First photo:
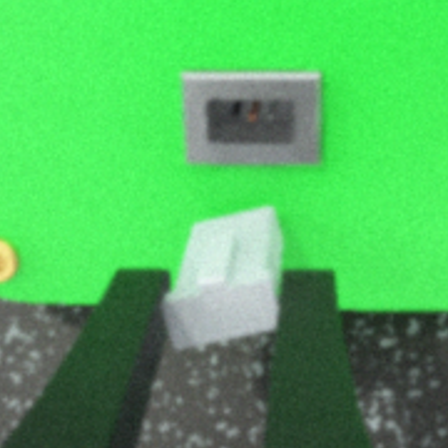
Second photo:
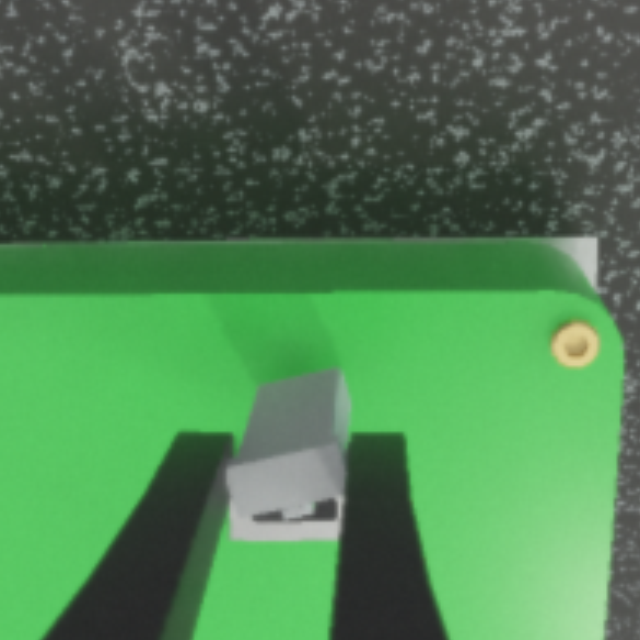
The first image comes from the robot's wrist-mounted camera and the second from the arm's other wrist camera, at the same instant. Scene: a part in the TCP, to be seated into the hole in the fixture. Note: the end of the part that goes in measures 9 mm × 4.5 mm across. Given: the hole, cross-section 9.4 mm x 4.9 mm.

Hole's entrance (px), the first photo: (250, 121)
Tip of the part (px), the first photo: (238, 232)
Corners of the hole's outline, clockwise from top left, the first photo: (205, 98), (295, 99), (295, 144), (206, 143)
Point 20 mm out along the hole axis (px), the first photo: (229, 184)
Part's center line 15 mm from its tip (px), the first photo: (226, 290)
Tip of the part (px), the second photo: (304, 394)
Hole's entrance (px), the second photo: (293, 501)
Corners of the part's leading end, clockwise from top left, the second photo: (256, 384), (340, 365), (352, 404), (268, 423)
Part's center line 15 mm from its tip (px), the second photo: (292, 455)
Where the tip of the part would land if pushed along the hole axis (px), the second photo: (304, 393)
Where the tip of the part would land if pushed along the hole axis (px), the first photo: (238, 231)
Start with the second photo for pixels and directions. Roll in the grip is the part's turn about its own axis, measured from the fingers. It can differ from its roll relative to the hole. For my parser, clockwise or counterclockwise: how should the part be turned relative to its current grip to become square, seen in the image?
clockwise
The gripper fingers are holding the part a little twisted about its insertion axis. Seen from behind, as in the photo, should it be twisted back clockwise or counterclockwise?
Clockwise
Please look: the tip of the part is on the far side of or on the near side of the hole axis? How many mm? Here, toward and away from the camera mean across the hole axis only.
13 mm to the near side
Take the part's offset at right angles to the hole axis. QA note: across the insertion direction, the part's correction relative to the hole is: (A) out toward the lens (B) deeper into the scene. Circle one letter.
B
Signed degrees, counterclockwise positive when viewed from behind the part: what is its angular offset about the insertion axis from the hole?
+14
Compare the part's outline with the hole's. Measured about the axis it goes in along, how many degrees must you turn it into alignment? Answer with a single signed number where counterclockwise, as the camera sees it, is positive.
-14 degrees
